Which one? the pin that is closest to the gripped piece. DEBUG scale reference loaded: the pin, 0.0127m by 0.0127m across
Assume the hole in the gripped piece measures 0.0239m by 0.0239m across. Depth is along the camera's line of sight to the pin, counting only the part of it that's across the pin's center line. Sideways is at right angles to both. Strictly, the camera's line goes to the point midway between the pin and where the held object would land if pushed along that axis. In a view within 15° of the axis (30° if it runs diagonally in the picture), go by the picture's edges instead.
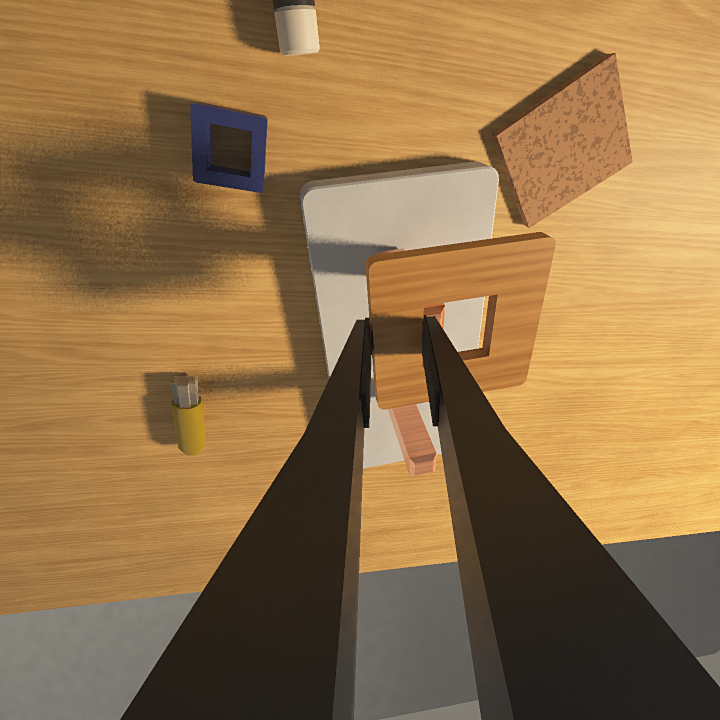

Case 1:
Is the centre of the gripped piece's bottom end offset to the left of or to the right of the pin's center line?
Right
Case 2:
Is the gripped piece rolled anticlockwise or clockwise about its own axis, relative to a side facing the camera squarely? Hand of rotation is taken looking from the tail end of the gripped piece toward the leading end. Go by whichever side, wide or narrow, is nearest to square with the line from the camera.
Clockwise
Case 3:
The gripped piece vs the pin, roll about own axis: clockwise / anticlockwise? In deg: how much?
0 deg
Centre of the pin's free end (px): (428, 326)
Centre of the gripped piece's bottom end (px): (452, 324)
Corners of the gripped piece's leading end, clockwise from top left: (364, 255), (547, 230), (518, 375), (375, 400)
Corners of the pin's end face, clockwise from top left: (415, 317), (441, 313), (439, 335), (415, 339)
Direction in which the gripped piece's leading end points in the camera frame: [-0.17, -0.56, 0.81]
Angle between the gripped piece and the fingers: 12 deg
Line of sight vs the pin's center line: 36 deg
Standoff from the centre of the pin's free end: 2.9 mm
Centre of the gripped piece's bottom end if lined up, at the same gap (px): (430, 330)
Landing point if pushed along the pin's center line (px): (449, 320)
